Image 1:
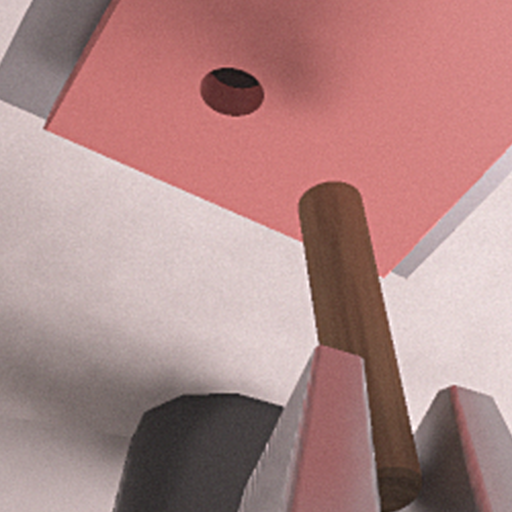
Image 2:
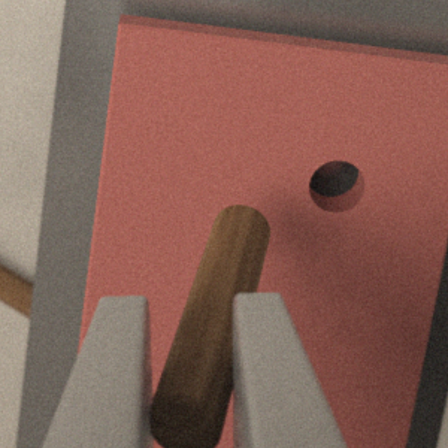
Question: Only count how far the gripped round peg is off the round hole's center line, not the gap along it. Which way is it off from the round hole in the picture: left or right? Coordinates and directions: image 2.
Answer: Left
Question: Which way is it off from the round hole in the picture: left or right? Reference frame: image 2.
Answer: Left
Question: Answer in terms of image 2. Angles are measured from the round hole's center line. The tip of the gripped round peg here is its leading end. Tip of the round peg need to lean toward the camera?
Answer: No
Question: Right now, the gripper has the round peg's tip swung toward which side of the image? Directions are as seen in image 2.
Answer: Right
